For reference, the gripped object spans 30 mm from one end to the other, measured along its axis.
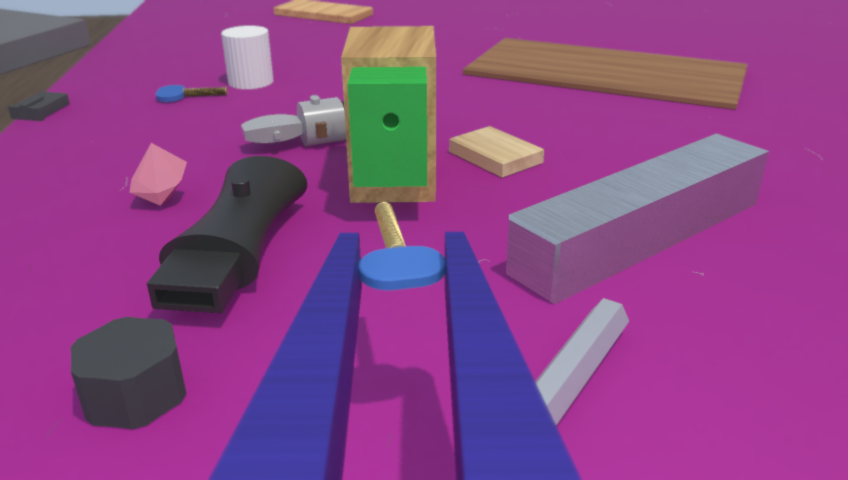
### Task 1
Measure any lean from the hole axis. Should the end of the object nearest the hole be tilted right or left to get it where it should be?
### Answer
right
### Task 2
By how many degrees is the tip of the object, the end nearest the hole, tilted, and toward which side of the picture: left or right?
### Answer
10° to the left
